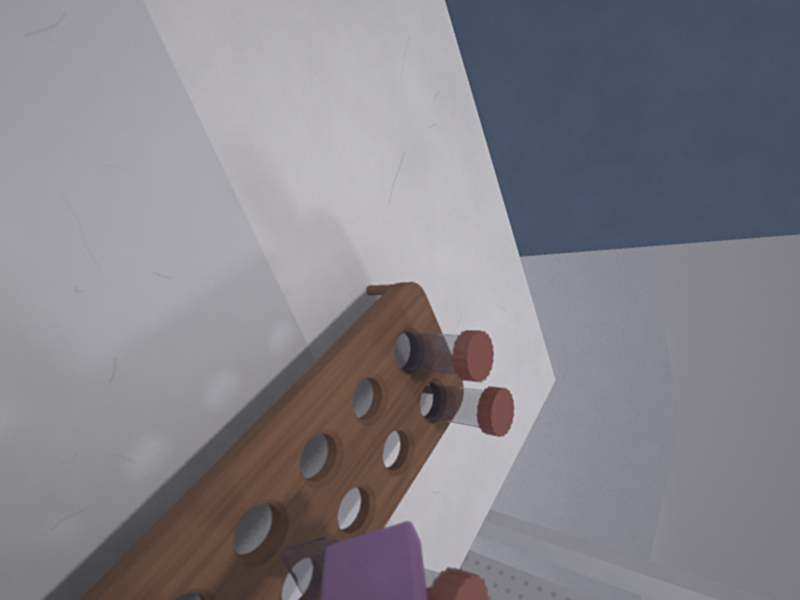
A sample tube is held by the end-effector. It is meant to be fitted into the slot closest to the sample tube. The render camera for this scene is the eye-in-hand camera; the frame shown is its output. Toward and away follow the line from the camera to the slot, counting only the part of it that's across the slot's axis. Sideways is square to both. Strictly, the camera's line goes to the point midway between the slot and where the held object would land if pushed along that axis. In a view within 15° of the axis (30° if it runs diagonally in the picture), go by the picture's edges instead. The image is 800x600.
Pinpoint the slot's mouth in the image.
[261, 532]
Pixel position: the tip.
[287, 554]
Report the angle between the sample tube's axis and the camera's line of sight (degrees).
43.7
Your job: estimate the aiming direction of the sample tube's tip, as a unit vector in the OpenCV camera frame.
[-0.79, 0.08, 0.60]
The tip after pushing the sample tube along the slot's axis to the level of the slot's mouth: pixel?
[271, 545]
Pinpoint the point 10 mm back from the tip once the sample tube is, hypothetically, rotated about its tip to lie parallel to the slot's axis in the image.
[307, 566]
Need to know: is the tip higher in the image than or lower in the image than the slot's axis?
lower
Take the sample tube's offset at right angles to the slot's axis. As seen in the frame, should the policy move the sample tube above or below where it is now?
Above
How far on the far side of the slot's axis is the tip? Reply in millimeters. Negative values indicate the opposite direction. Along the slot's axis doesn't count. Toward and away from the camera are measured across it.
6.1
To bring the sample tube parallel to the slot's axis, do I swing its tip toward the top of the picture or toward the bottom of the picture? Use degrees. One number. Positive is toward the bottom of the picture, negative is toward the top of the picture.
-5.4
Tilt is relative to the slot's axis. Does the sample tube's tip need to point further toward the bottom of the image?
No
